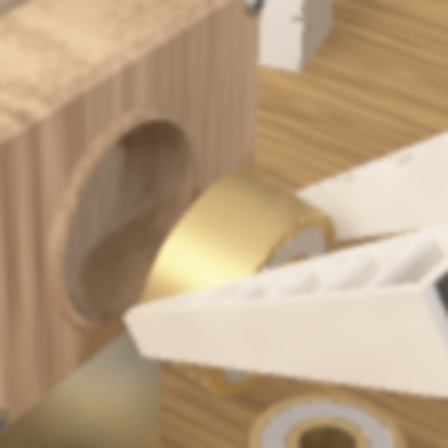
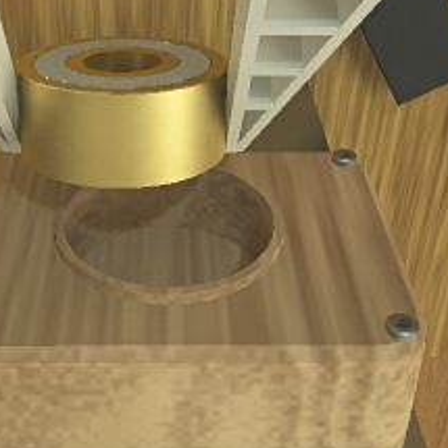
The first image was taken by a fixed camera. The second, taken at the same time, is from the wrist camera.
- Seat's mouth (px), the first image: (131, 221)
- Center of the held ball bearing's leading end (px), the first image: (201, 260)
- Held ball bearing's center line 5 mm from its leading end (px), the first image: (221, 273)
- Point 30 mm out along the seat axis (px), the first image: (260, 275)
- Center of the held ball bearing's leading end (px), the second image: (123, 146)
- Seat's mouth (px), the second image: (168, 217)
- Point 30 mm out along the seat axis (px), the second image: (169, 83)
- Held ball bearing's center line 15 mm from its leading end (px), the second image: (122, 75)
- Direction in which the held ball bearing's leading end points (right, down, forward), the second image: [0.00, 0.94, 0.35]
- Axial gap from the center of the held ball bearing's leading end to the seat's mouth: 10 mm
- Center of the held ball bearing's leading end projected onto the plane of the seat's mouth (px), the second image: (125, 189)
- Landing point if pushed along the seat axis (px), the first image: (159, 243)
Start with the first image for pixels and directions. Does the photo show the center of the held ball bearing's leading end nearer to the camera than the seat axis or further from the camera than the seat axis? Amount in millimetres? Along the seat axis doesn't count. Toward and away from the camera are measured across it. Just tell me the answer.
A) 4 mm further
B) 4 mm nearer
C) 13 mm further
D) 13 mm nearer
C
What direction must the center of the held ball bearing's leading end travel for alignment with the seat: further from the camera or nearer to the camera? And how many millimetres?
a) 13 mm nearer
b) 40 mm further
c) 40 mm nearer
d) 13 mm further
a
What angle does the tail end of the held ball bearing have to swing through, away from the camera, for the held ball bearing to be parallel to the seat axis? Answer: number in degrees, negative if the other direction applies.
-6
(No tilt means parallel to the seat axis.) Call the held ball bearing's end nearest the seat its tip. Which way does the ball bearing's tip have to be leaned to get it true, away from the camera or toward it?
Away
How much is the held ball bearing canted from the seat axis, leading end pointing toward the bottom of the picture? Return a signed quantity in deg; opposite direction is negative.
-8
